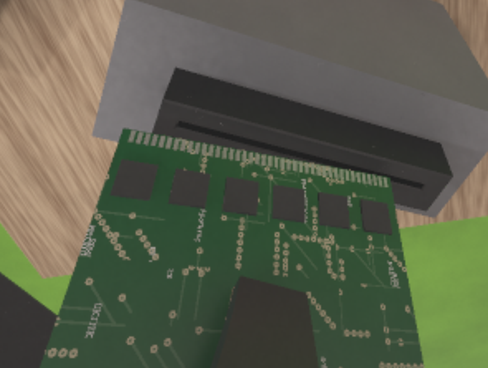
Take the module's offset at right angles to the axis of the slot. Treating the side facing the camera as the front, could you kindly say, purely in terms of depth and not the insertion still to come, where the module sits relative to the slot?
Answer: In front of it
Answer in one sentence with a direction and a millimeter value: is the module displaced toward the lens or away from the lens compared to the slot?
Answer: It is displaced 6.4 mm toward the lens.
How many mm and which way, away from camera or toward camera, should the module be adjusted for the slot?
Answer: 6.4 mm away from the camera.
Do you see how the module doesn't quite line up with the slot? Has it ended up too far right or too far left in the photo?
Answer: It's ended up too far left.
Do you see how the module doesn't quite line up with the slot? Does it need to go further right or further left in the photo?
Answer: It needs to go further right.
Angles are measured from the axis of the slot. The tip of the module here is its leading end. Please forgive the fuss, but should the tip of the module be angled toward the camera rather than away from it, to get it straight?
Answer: No
